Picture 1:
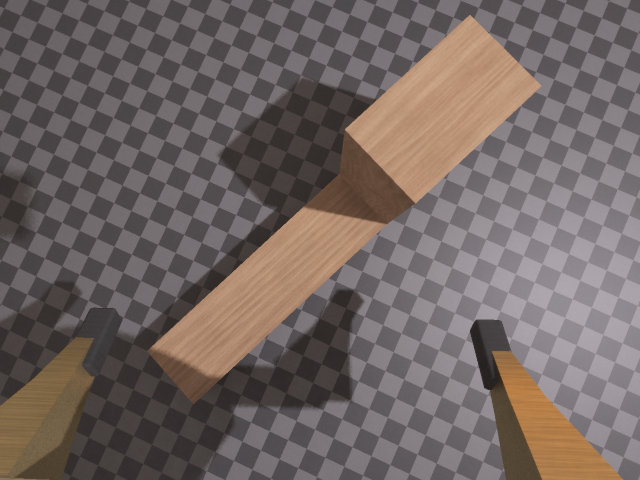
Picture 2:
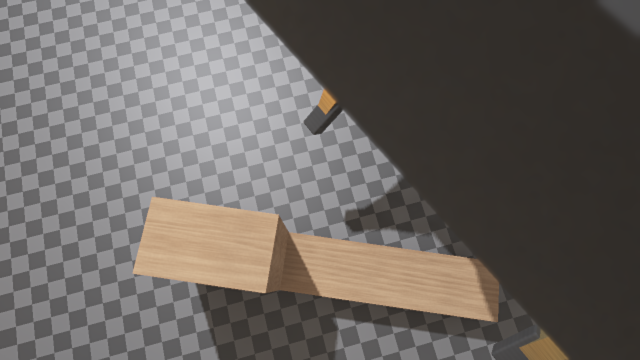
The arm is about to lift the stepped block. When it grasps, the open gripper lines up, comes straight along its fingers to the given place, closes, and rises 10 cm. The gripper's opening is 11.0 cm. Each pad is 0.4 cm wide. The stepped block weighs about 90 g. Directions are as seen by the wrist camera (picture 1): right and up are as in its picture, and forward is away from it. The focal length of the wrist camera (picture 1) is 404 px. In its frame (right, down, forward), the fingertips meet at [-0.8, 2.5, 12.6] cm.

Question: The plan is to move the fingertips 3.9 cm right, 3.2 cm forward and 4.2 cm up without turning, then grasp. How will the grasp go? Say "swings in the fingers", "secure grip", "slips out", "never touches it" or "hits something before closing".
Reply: slips out

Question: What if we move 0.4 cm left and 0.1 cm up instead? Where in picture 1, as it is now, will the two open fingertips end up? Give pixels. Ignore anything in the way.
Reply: [108, 311] and [459, 322]

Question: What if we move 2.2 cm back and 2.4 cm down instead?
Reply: [78, 423] and [503, 438]
